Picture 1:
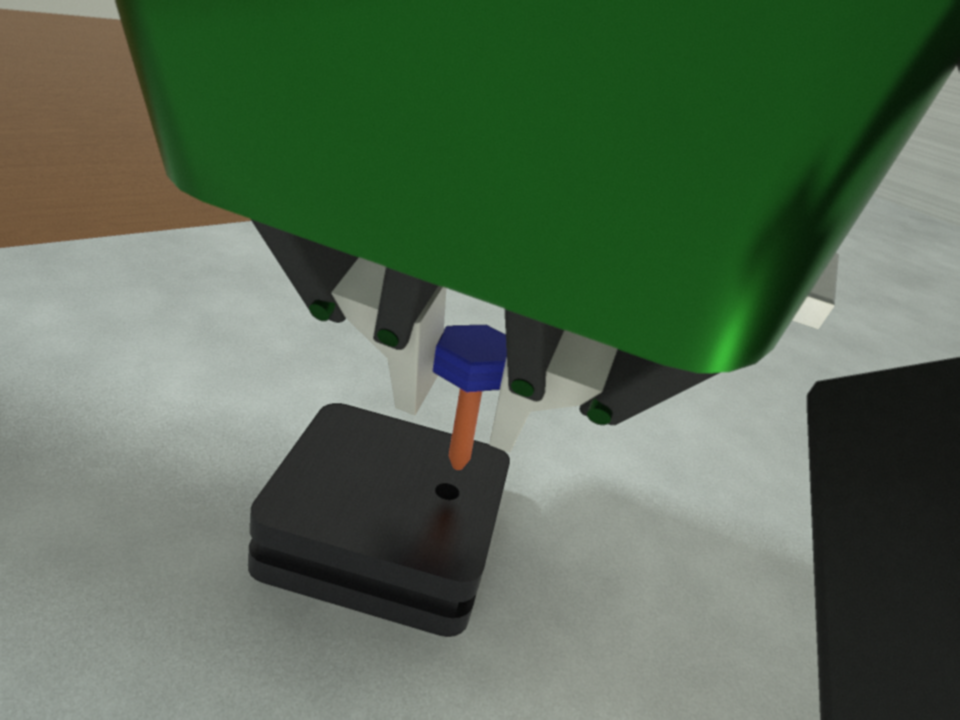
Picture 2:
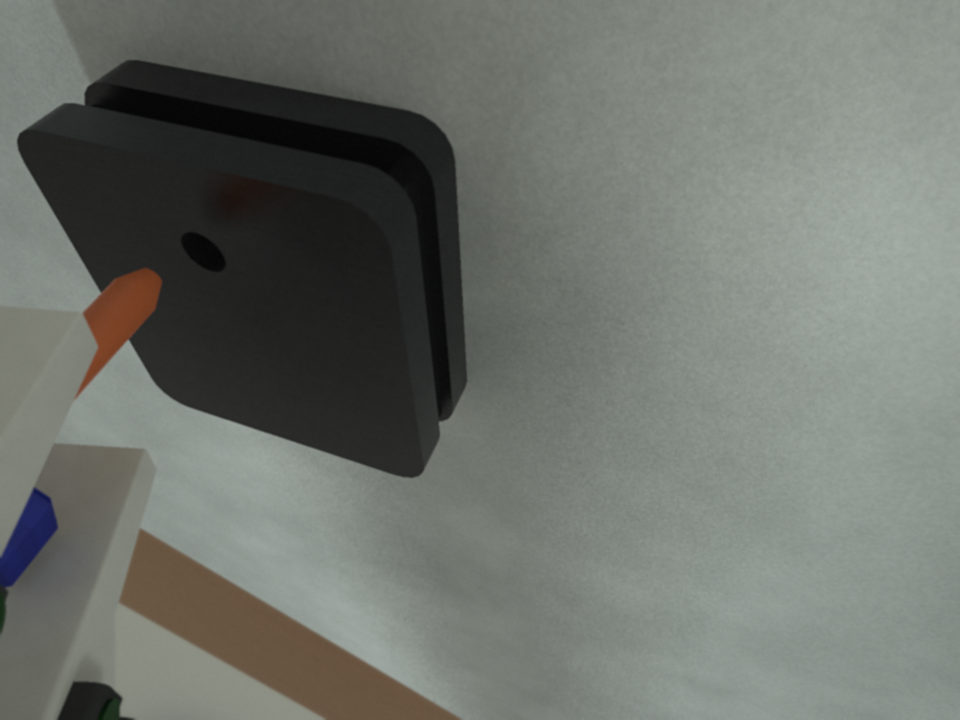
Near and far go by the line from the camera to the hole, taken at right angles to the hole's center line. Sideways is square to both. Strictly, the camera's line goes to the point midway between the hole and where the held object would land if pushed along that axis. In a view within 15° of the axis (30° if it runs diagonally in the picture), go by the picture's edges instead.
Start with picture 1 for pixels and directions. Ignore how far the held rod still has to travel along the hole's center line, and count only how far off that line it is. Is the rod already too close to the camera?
No
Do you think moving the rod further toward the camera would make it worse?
No
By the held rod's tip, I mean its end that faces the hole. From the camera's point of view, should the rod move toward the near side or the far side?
Toward the near side.
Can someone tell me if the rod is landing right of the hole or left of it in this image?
It's landing right of it.
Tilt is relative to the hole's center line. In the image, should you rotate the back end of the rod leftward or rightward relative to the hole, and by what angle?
Rightward, 3°
